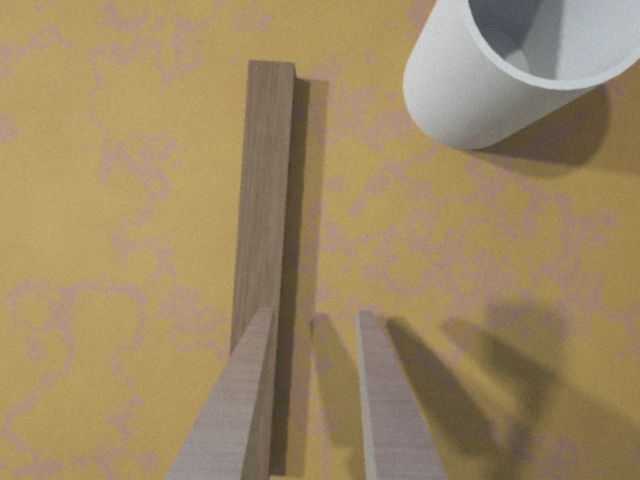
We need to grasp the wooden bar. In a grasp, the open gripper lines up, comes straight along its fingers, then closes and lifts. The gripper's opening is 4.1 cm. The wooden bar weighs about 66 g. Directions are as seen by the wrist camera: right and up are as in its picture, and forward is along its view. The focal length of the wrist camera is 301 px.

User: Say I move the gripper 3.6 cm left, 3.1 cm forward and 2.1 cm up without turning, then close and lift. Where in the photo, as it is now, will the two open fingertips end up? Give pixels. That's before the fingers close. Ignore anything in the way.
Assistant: (221, 265) and (290, 267)

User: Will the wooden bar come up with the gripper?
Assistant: Yes

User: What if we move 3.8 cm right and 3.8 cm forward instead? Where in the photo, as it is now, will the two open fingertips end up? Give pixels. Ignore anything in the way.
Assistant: (344, 298) and (409, 300)

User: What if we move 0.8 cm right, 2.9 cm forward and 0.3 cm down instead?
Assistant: (294, 305) and (363, 308)

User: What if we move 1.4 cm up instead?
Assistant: (274, 285) and (356, 288)
